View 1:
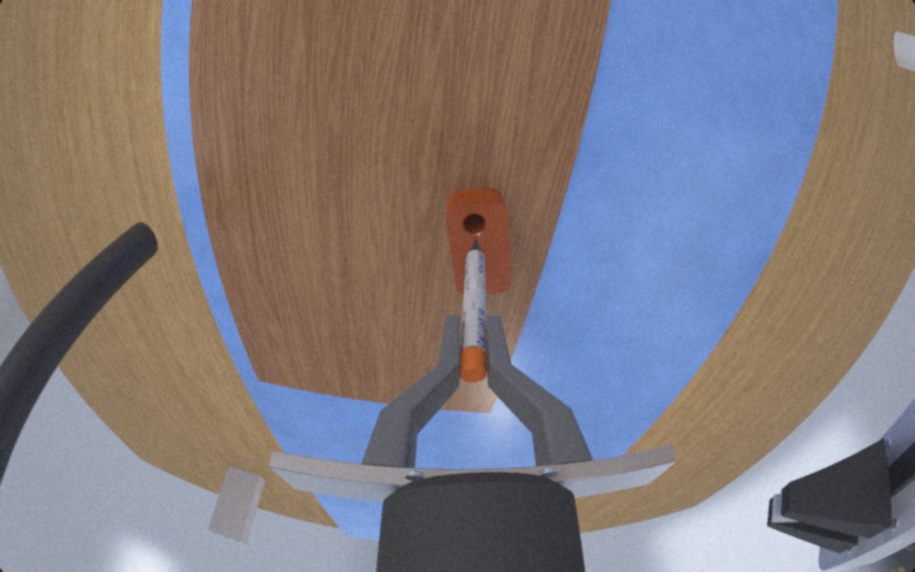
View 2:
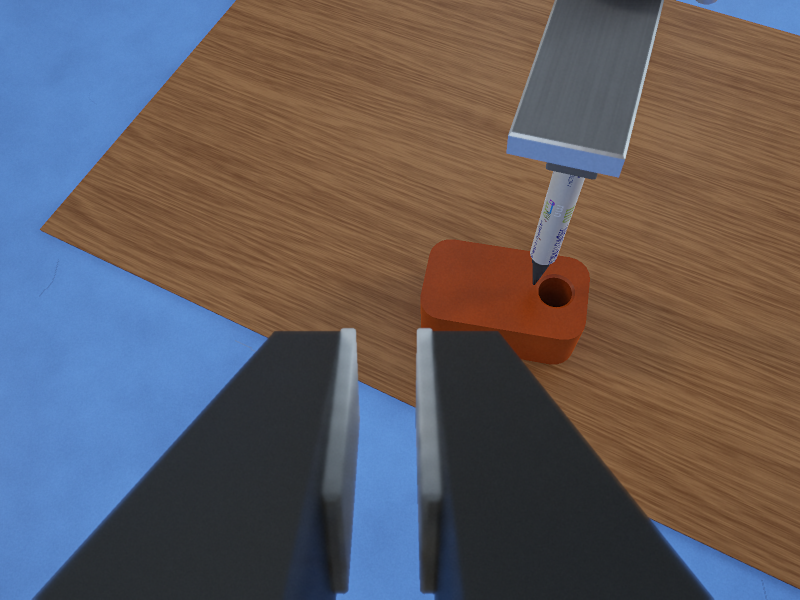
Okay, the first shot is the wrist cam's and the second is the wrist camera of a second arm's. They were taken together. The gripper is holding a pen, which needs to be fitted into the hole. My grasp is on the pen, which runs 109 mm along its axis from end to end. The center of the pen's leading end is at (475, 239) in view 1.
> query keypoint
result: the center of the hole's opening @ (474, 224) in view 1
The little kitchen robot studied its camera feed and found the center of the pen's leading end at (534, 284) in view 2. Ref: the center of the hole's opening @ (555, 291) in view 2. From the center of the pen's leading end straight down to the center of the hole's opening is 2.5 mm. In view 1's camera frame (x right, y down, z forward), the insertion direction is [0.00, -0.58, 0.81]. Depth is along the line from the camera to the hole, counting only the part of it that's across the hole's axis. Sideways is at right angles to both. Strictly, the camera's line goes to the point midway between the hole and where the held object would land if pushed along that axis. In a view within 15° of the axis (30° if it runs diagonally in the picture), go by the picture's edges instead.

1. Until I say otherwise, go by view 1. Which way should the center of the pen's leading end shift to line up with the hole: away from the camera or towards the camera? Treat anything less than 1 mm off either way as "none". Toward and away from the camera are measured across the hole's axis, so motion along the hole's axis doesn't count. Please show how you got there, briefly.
View 1: leading end at (475, 239), hole at (474, 224)
View 2: leading end at (534, 284), hole at (555, 291)
Let g be the gap along the axis, d the offset away from view 1's camera, and s the offset to the right in view 1
s ≈ -0.2 mm
In view 1 it looks 9.5 mm out along the axis: 0.43 g + 0.9 d = 9.5
In view 2 it looks -0.2 mm out along the axis: 0.49 g - 0.16 d - 0.86 s = -0.2
Solving: g = 2.3 mm, d = 9.4 mm
Answer: Towards
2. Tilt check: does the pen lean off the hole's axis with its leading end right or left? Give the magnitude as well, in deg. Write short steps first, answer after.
Leading end at (475, 239)
50 mm back along its center line: (474, 284)
If it were straight, that would be at (480, 286)
The difference has a component of 5.0 px left
At about 1.98 px/mm, that's 5.0 / 1.98 = 2.5 mm
Its tail end leans asin(2.5 / 50) = 3° that way, so its leading end points right
Answer: Right, 3 degrees
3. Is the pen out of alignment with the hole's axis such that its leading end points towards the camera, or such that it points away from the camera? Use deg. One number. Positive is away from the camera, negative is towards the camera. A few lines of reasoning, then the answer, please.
Leading end at (475, 239)
50 mm back along its center line: (474, 284)
If it were straight, that would be at (480, 286)
The difference has a component of 1.4 px towards the camera
At about 1.61 px/mm, that's 1.4 / 1.61 = 0.9 mm
Its tail end leans asin(0.9 / 50) = 1° that way, so its leading end points away from the camera
Answer: 1
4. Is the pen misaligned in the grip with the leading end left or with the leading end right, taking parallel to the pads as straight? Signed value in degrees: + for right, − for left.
3
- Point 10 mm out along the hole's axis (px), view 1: (475, 231)
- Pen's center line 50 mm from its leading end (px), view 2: (557, 211)
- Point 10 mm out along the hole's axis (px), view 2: (559, 279)
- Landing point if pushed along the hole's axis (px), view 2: (533, 286)
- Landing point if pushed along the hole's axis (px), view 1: (475, 237)
